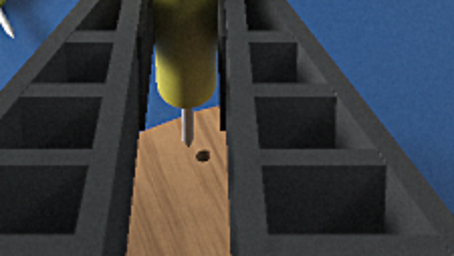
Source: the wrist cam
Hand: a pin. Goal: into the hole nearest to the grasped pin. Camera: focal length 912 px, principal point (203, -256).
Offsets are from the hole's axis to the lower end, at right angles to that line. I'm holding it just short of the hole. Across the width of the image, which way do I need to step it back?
To the right.

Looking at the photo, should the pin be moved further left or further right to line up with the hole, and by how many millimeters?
Further right, 2.6 mm

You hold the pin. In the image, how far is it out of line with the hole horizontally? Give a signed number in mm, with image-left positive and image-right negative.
+2.6 mm

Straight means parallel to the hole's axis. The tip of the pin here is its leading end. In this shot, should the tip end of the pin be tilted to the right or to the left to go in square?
It should be tilted to the right.

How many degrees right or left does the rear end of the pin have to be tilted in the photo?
5° left.

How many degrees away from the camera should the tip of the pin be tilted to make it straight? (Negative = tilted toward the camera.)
-21°

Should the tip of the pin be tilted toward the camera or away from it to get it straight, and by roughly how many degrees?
Toward the camera, 21°

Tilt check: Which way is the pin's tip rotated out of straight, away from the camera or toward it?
The tip is rotated 21° away from the camera.

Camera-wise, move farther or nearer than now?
Farther

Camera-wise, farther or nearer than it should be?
Nearer
